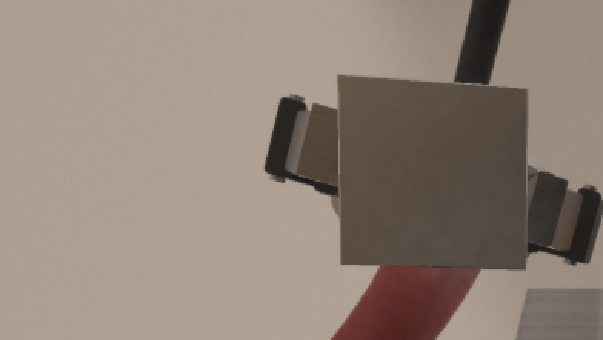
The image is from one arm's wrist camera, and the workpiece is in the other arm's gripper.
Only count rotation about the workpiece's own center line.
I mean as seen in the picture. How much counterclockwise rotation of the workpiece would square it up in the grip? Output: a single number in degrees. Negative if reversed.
-14.0

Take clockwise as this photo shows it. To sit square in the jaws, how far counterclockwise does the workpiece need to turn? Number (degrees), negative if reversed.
-14.0
